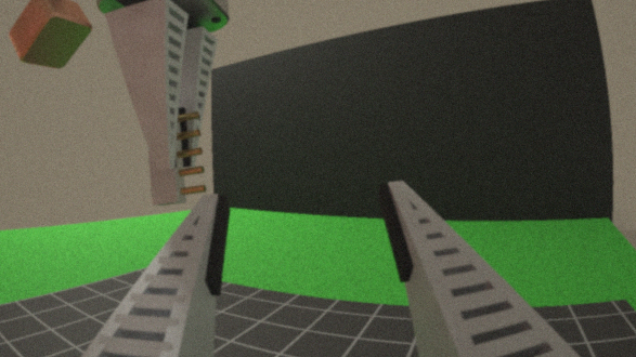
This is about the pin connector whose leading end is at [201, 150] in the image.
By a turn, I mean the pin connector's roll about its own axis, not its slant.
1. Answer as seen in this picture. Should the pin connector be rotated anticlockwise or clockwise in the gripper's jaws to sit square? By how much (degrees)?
anticlockwise, 9.6 degrees

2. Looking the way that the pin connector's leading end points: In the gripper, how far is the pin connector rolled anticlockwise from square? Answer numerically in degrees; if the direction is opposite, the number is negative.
9.6

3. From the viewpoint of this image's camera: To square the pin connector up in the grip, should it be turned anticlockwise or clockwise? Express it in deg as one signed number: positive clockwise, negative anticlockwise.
-9.6

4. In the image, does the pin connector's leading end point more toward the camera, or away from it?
toward

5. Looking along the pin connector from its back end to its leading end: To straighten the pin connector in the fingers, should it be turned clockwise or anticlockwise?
clockwise
